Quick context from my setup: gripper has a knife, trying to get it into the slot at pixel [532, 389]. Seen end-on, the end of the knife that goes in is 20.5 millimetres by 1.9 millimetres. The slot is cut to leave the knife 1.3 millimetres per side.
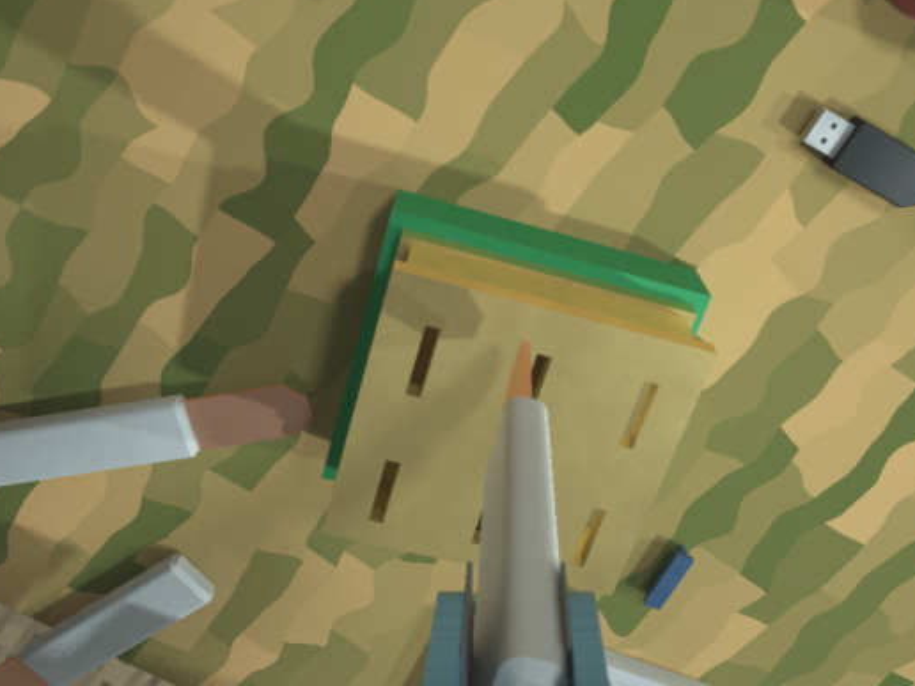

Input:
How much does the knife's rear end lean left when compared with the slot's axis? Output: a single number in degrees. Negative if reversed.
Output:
1.4
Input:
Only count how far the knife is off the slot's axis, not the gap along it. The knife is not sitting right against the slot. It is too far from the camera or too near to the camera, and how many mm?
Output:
Too near to the camera, by 14.4 mm.
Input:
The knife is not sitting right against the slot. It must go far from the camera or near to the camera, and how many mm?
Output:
Far from the camera, by 14.4 mm.
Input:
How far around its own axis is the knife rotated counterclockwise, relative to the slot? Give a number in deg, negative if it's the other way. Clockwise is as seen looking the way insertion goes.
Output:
1.3
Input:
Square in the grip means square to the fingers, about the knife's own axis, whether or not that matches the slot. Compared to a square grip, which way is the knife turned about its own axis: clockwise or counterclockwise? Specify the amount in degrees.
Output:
Clockwise, 15.5°
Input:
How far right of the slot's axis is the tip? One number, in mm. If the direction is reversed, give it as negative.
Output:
-4.2
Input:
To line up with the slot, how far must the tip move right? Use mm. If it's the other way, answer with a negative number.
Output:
4.2
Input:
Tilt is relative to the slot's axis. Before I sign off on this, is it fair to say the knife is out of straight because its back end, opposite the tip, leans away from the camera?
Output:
No
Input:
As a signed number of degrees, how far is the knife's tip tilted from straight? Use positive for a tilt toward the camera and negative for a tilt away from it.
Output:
-6.1°
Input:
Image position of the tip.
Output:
[515, 363]
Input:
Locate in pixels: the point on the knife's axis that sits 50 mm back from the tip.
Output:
[515, 455]
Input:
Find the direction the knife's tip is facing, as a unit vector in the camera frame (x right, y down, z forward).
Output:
[0.00, -0.28, 0.96]
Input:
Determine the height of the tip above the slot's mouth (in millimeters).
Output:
10.0 mm
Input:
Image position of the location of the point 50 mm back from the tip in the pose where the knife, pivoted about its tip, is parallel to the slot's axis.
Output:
[523, 476]
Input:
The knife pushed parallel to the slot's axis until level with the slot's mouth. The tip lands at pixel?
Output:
[514, 346]
